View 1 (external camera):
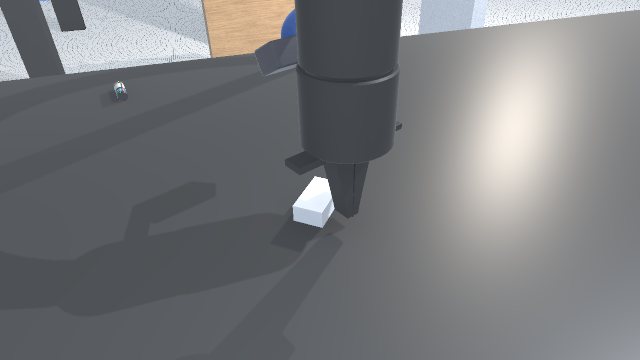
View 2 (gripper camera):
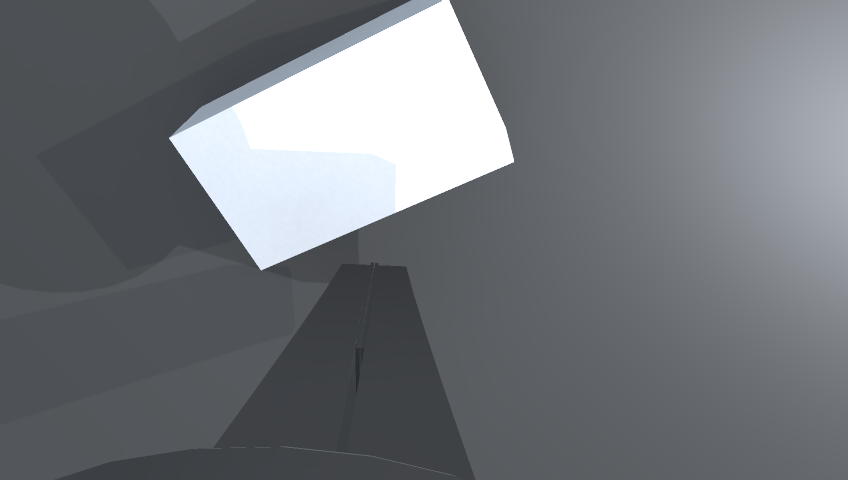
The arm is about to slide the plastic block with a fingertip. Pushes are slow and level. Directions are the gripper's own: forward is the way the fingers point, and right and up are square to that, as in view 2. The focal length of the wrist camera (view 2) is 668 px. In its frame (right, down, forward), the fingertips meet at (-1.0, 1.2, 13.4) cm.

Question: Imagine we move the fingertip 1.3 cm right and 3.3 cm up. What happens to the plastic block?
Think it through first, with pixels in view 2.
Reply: The push goes from (374, 300) to (447, 145).
In view 2, it goes mostly up.
The center of mass is at (348, 132). Projected to the push's height, it's at (345, 140).
The push's line passes right of the center of mass.
Pushing up, right of the center of mass, turns it counterclockwise.
Answer: It slides, and turns counterclockwise by about 25° (seen from above).
